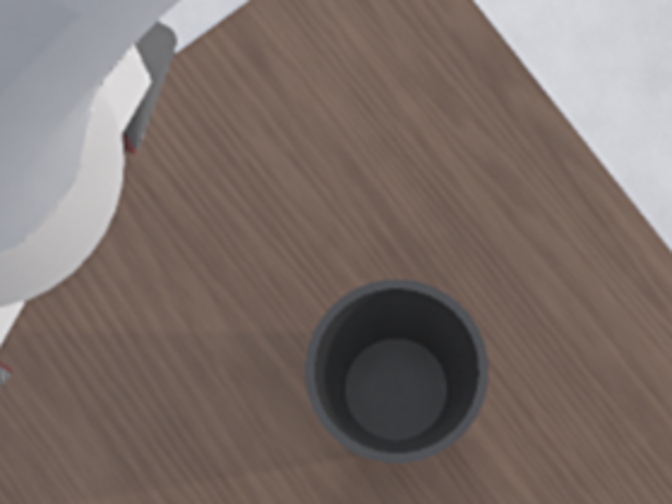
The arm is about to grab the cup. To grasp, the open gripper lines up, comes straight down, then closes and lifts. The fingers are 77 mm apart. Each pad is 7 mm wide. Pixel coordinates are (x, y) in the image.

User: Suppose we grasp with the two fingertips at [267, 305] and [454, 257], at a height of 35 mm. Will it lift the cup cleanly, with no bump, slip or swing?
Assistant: No.
